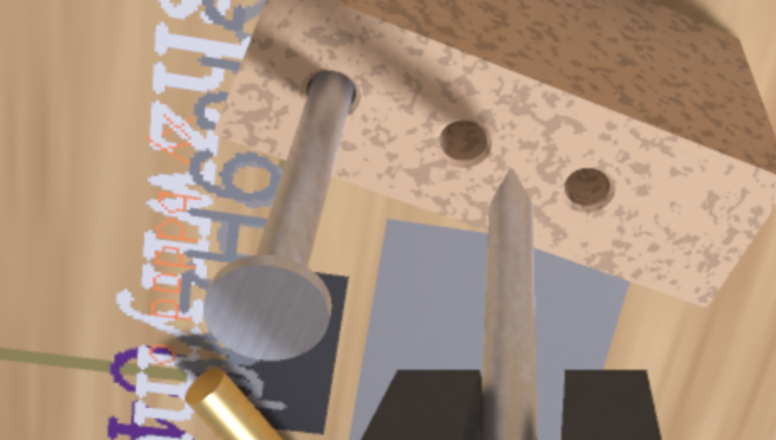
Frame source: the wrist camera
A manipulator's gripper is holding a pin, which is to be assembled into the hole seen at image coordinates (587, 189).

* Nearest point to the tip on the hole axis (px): (589, 211)
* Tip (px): (511, 170)
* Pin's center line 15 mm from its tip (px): (510, 285)
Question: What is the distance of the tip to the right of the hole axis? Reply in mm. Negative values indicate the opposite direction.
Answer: -6.6
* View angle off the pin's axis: 34°
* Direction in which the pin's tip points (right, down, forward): [-0.06, -0.46, 0.88]
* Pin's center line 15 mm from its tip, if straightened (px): (510, 285)
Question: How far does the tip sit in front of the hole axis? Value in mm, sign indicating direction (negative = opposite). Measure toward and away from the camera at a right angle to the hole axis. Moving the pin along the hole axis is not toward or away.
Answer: 4.7
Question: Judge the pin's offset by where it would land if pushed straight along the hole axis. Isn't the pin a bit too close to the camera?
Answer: Yes
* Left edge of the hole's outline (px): (564, 190)
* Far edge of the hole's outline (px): (587, 208)
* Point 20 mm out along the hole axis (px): (601, 344)
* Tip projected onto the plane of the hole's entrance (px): (511, 149)
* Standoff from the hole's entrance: 3.3 mm
